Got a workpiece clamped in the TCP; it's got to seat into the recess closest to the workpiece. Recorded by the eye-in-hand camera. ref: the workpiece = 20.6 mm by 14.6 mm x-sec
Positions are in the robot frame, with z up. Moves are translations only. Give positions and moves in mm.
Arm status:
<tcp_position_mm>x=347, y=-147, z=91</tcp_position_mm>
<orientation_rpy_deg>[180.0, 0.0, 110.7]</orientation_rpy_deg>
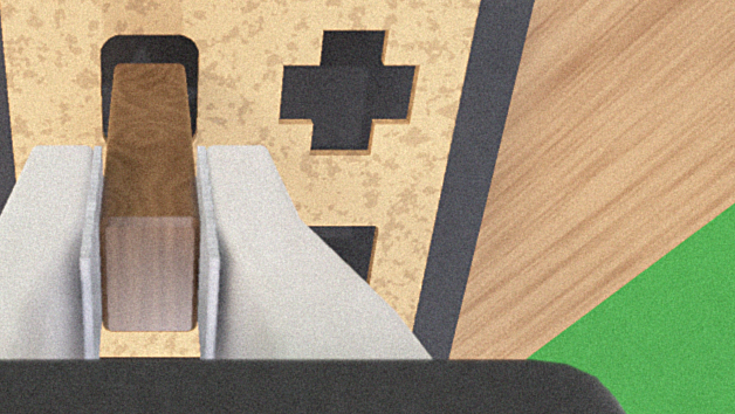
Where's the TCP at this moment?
x=347, y=-147, z=91
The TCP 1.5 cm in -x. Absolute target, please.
x=332, y=-147, z=91
